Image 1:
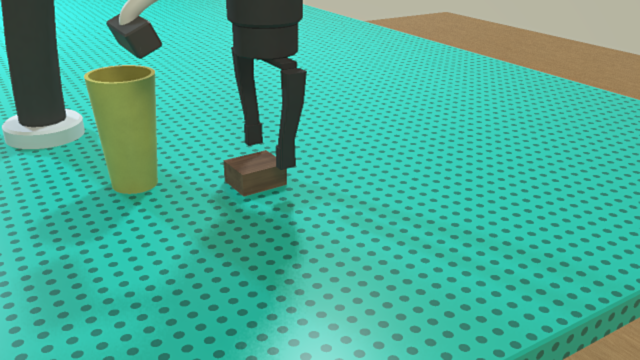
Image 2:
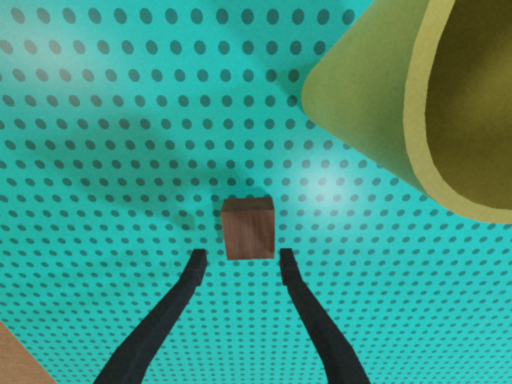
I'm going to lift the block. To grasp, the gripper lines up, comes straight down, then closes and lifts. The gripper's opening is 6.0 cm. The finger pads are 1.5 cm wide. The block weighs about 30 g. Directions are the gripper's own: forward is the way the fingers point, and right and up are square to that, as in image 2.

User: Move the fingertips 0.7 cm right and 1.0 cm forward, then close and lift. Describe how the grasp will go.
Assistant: It's held firmly, and lifts cleanly.
